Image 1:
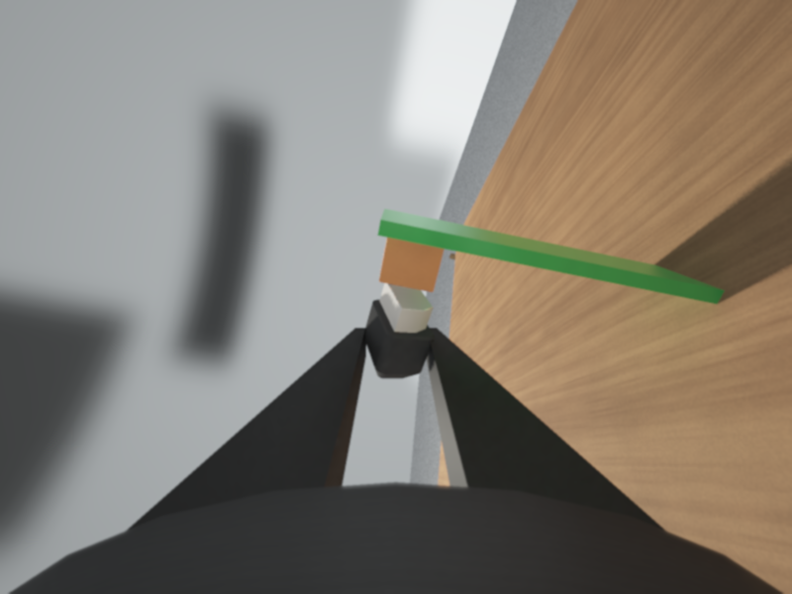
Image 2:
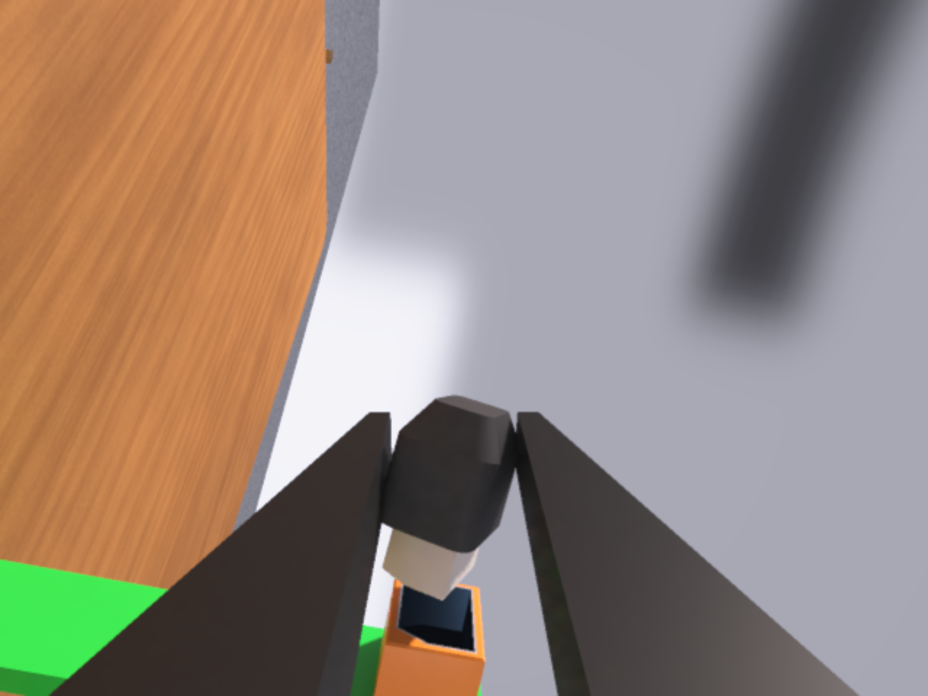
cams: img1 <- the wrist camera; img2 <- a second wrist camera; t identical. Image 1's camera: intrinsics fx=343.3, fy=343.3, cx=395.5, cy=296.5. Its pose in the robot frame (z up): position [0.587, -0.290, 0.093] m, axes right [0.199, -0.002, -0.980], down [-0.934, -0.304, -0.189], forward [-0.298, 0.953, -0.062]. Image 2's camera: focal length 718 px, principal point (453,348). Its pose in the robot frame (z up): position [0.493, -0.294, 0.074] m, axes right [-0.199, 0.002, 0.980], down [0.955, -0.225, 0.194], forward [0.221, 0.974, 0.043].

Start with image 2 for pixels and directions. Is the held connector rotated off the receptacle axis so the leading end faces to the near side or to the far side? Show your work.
If it were straight, the held connector would be seen about 62° from end-on
It's seen about 69° from end-on
Its rear end leans 69 - 62 = 7° to the far side, so its leading end points to the near side
Final answer: Near side
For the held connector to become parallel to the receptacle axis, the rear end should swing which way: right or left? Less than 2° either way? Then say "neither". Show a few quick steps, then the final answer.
Leading end at (427,570)
20 mm back along its center line: (458,457)
If it were straight, that would be at (450,459)
The difference has a component of 7.6 px right
At about 6.08 px/mm, that's 7.6 / 6.08 = 1.2 mm
Its rear end leans asin(1.2 / 20) = 3° that way, so its leading end points left
Final answer: Left
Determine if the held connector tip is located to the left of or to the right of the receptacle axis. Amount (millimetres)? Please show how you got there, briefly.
Leading end at (427,570), receptacle at (436,611)
Gap along the axis ≈ 6.3 mm
Pushed straight in, it lands at (419,604)
Its miss has a component of 18.1 px left
Scale that way ≈ 5.94 px/mm
Offset = 18.1 / 5.94 = 3.0 mm
Final answer: Left, 3.0 mm
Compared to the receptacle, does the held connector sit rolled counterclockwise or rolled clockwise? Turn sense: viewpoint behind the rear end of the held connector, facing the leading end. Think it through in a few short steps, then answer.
Across its leading end, its midline runs from (395,558) to (459,583)
Matched to the receptacle, that would run from (393,561) to (460,579)
So it's rolled about 19° clockwise
Final answer: Clockwise
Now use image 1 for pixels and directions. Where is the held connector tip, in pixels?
(410,295)
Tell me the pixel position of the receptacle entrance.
(405,276)
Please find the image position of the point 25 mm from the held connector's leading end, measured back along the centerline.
(389,356)
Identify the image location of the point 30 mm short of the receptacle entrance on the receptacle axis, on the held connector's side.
(386,359)
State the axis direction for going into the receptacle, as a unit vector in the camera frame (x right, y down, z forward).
[0.20, -0.92, -0.34]
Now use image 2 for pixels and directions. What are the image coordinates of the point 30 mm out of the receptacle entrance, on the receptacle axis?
(473,443)
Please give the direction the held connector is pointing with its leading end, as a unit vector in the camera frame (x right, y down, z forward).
[-0.27, 0.96, 0.07]
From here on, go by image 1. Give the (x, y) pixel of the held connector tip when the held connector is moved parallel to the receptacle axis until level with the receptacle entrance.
(414,276)
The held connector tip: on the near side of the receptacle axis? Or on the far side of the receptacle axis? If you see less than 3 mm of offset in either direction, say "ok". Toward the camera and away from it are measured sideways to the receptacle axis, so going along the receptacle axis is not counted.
ok
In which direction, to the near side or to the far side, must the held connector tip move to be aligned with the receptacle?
Near side
